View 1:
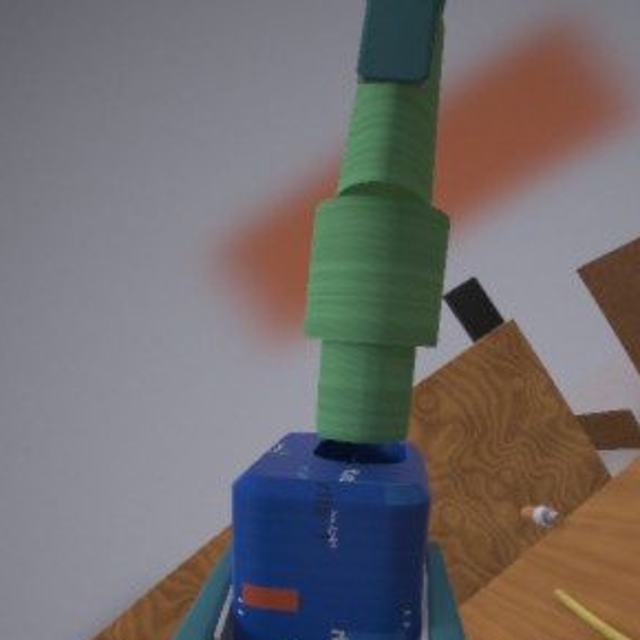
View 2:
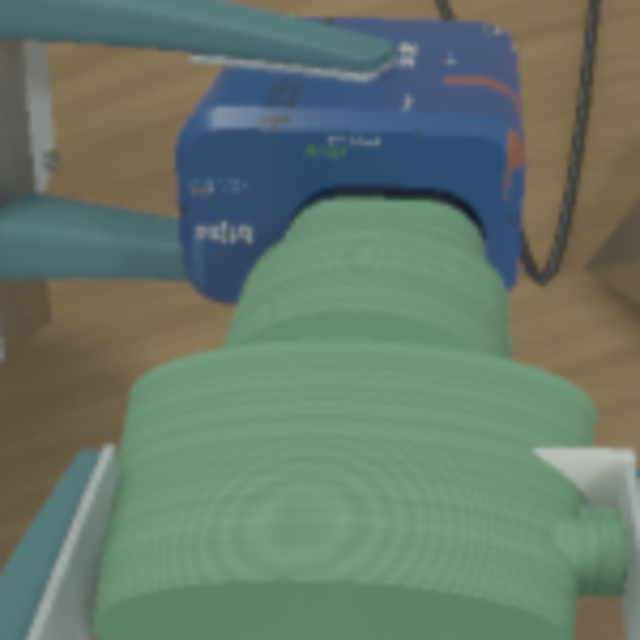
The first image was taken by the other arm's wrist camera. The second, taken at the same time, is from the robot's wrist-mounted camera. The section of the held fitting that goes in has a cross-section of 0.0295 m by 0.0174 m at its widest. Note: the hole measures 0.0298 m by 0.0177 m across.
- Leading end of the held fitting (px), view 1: (363,431)
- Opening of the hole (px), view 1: (361,449)
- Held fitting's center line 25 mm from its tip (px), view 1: (374,303)
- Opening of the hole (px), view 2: (386,241)
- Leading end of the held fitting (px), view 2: (384,251)
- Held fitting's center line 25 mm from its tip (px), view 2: (370,335)
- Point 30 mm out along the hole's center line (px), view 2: (370,340)
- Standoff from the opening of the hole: 3.6 mm
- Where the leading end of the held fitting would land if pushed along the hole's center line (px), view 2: (386,241)
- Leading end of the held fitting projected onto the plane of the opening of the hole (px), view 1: (361,449)

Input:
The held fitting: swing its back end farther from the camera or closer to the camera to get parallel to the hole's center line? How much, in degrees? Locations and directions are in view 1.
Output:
0°

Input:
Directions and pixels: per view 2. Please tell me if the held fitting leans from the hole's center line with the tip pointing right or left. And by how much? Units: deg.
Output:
0°
